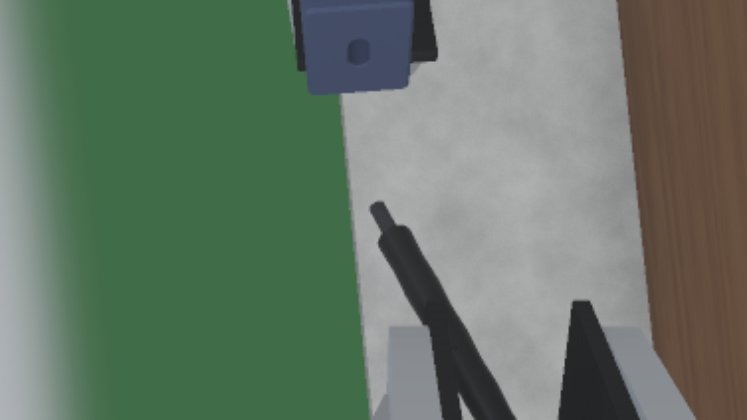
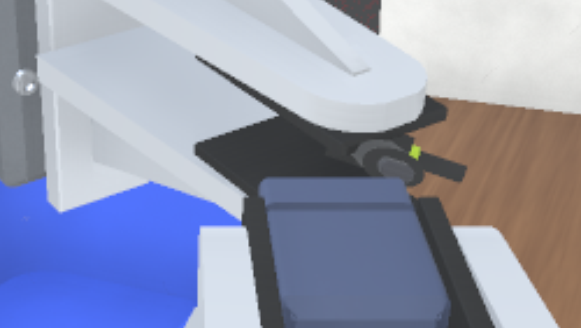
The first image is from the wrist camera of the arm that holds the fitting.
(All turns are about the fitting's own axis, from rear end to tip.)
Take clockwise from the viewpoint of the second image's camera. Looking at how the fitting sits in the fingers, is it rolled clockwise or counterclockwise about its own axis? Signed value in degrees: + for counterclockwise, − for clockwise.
-16
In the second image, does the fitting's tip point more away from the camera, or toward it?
Toward
